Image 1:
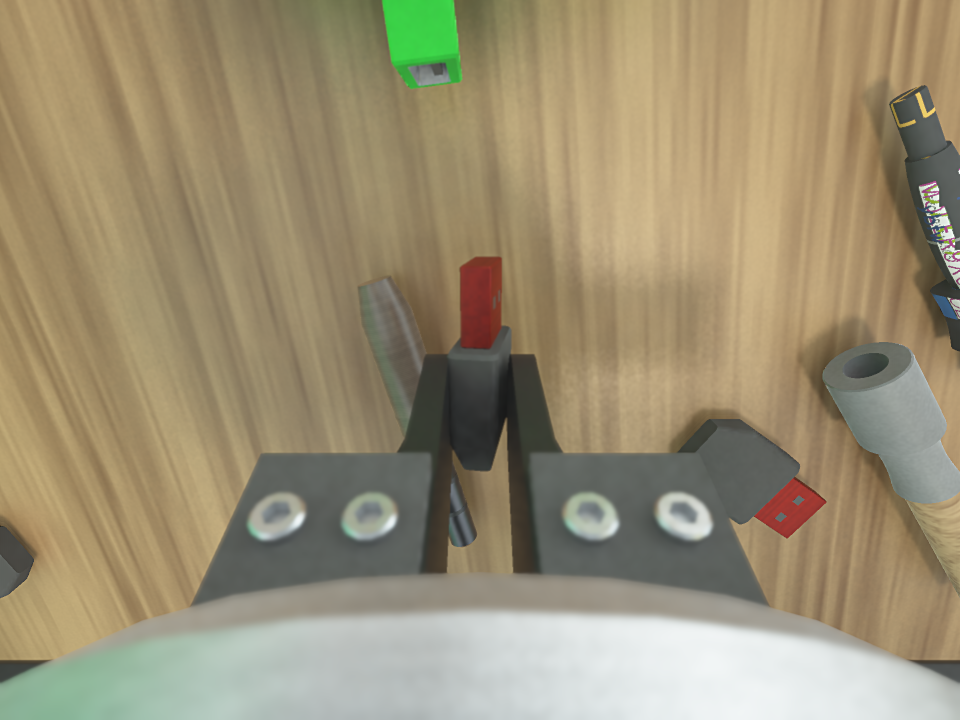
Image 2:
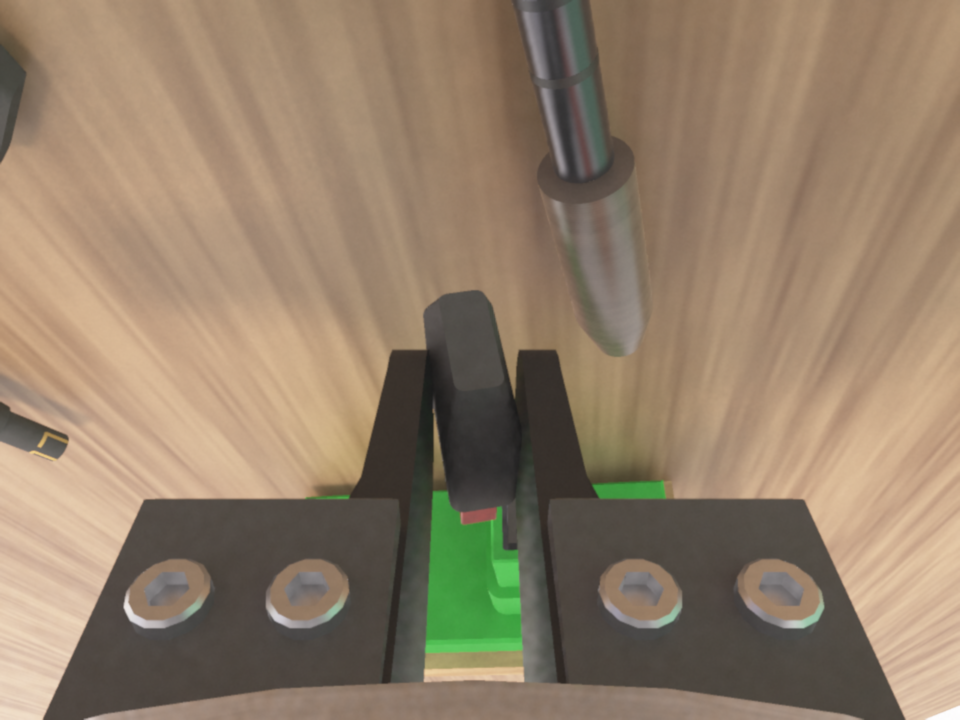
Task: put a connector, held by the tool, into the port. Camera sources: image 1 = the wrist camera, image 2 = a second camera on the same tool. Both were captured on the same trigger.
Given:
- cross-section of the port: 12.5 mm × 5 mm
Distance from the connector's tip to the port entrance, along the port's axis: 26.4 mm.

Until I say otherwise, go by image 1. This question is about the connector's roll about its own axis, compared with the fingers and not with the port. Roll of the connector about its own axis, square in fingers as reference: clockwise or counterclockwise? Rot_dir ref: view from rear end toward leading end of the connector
Counterclockwise

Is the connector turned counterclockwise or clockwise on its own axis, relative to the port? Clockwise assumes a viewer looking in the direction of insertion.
Counterclockwise

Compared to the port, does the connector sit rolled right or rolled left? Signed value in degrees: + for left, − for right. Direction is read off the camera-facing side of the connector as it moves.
10

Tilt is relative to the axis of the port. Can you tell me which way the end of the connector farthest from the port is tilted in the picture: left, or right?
Left

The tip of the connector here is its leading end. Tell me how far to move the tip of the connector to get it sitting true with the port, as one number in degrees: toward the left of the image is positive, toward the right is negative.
7°

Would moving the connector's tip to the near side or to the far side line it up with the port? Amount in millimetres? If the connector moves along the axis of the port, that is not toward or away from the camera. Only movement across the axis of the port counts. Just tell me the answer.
Far side, 6 mm

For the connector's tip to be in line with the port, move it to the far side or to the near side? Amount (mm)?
Far side, 6 mm
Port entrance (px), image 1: (430, 74)
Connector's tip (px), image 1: (482, 260)
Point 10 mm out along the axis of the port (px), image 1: (440, 149)
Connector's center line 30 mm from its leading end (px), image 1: (482, 441)
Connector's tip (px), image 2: (471, 479)
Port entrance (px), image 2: (517, 512)
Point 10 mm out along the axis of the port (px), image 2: (512, 487)
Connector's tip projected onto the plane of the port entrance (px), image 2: (490, 548)
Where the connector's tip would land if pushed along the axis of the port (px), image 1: (459, 60)

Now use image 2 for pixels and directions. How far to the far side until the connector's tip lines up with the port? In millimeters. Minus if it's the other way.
5

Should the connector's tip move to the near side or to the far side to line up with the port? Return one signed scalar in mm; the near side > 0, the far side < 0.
-5

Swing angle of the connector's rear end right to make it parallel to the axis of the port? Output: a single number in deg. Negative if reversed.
-6

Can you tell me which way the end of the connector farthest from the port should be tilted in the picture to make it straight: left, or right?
Left
